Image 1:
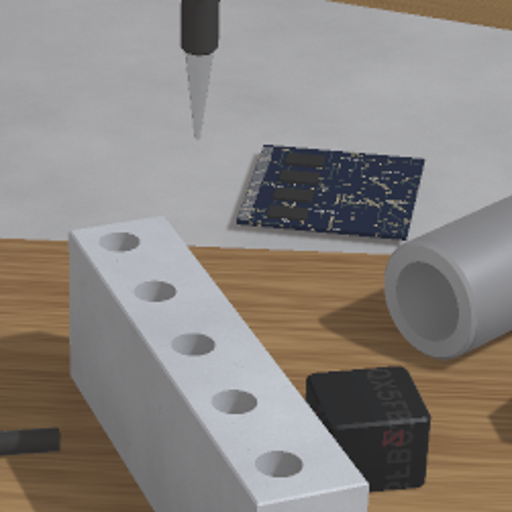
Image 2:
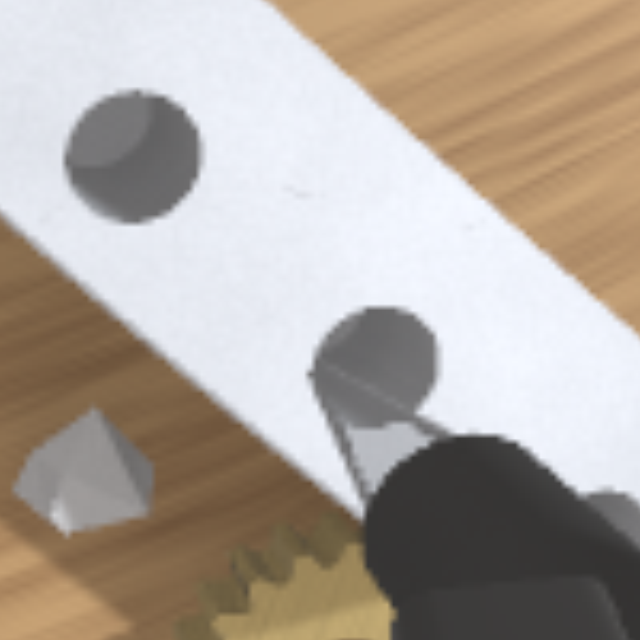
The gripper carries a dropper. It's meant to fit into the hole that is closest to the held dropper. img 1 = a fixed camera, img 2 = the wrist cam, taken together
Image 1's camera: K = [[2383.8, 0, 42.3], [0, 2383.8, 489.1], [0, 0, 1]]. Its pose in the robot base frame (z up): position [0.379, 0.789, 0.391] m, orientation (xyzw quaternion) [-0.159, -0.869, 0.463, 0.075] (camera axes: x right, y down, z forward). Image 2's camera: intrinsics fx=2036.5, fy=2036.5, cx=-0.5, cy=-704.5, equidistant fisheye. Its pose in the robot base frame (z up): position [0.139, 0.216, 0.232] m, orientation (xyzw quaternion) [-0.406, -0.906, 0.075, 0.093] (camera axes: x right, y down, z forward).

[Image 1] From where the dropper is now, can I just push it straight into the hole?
Yes. It's lined up and straight, so guide it straight in.

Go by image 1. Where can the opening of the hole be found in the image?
(193, 344)

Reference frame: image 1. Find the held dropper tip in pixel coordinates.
(197, 138)

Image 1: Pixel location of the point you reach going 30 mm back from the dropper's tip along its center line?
(199, 31)

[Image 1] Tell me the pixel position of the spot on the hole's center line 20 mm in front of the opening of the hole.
(194, 281)

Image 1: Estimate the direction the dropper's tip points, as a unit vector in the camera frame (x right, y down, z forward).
[0.02, 0.83, 0.56]

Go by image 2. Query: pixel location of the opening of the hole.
(133, 157)

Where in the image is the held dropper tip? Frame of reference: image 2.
(320, 373)

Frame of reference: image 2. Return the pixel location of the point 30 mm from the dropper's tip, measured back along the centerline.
(486, 554)

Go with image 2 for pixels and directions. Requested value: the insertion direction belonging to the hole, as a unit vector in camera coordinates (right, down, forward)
[-0.11, 0.21, 0.97]

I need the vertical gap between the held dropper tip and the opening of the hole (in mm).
63 mm

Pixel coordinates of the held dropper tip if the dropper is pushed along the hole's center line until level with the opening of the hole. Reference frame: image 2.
(136, 165)

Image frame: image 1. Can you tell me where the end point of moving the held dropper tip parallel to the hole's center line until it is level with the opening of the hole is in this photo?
(192, 345)

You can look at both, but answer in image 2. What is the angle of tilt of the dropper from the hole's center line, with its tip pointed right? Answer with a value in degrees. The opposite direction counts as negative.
0
